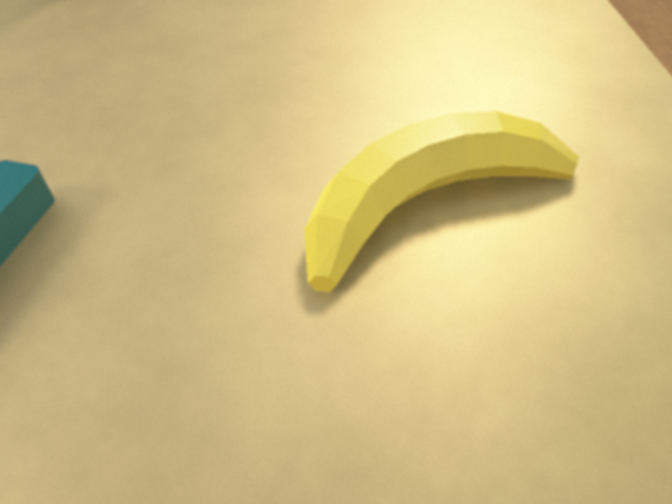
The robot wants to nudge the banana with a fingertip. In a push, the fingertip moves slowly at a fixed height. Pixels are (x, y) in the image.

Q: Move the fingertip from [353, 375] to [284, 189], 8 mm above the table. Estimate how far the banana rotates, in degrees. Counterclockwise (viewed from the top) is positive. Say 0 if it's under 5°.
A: -35
